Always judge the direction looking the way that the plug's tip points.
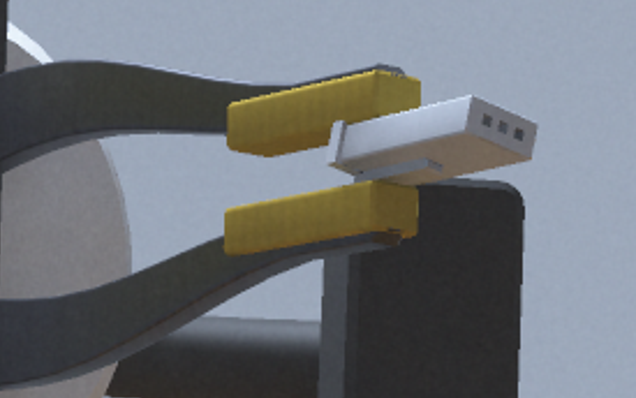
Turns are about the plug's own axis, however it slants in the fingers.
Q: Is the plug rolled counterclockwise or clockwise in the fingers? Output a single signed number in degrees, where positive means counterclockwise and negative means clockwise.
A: 12
